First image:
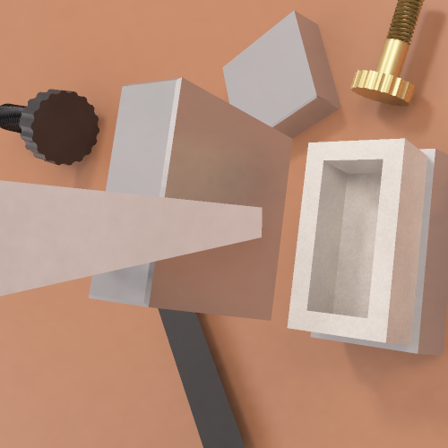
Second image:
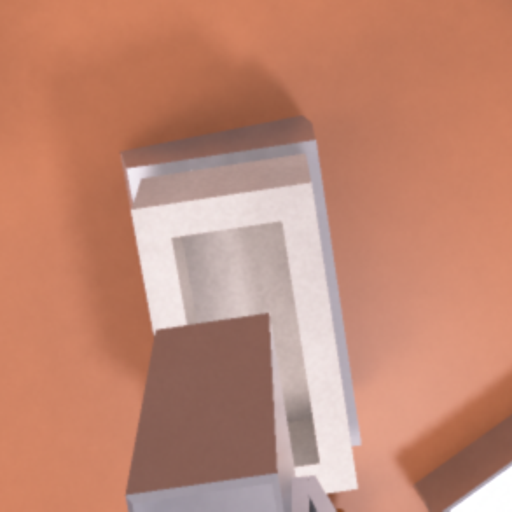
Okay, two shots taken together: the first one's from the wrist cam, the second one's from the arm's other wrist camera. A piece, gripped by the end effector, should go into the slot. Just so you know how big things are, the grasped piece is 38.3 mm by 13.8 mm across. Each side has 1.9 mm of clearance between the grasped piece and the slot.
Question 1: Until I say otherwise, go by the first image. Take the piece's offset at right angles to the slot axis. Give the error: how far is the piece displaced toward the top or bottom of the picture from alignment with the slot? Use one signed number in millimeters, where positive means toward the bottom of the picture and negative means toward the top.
+4.9 mm
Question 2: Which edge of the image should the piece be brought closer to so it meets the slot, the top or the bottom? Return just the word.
top
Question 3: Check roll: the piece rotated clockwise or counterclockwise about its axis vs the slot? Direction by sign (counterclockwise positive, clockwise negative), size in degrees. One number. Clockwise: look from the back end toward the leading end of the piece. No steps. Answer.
0.0
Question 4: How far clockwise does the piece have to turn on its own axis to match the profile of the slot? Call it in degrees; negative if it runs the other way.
0.0
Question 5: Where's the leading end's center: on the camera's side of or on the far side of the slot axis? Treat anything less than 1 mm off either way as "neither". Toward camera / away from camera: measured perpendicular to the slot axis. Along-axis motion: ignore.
camera's side
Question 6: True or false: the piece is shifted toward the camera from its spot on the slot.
True
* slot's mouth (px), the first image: (344, 235)
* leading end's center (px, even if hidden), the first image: (255, 227)
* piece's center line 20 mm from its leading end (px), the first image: (199, 209)
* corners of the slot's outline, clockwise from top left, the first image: (323, 160), (383, 159), (367, 318), (306, 310)
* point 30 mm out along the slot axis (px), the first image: (289, 215)
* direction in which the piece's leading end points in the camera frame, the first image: [0.59, 0.19, 0.79]
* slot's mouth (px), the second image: (247, 353)
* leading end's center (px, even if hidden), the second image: (237, 462)
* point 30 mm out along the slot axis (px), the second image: (247, 444)
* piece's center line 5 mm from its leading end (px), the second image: (237, 484)
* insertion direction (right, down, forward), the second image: [-0.01, -0.20, 0.98]
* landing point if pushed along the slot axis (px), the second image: (239, 323)
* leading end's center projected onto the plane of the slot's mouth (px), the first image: (344, 255)
